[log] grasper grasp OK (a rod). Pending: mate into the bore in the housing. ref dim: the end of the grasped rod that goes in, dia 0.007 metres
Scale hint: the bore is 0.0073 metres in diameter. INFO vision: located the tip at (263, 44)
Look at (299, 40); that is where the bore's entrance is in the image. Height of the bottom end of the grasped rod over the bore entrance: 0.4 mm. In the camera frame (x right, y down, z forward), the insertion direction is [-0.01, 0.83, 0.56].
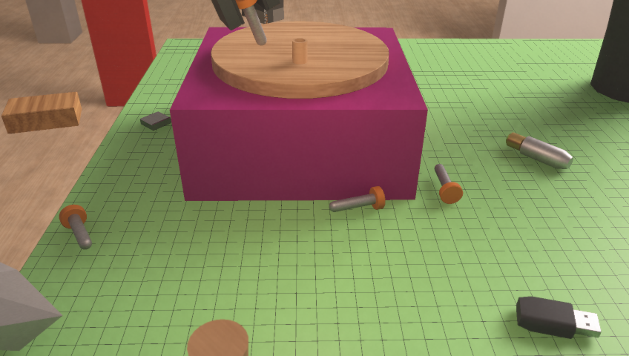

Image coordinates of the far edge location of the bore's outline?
(299, 38)
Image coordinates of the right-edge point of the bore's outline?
(305, 40)
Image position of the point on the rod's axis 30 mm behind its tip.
(246, 3)
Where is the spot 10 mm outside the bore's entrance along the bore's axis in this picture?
(299, 25)
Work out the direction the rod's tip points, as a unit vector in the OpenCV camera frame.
[0.25, 0.63, 0.74]
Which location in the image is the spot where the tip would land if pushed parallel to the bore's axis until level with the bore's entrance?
(263, 45)
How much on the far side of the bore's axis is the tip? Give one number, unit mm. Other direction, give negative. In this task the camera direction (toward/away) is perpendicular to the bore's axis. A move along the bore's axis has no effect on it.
-8
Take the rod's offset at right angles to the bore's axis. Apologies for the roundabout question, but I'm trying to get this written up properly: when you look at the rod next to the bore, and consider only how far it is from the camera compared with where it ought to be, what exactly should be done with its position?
Move it farther from the camera
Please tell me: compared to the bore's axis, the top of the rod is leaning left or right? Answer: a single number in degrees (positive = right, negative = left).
-16
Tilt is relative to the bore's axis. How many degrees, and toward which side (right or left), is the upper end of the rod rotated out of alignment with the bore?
16° to the left
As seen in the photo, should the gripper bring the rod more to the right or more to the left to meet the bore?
It should bring it more to the right.
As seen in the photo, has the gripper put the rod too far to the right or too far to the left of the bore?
It has put it too far to the left.
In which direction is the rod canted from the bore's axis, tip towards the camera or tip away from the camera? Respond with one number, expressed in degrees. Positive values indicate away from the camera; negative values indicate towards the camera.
+15
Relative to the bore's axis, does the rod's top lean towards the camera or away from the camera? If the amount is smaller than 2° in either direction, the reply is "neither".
Towards
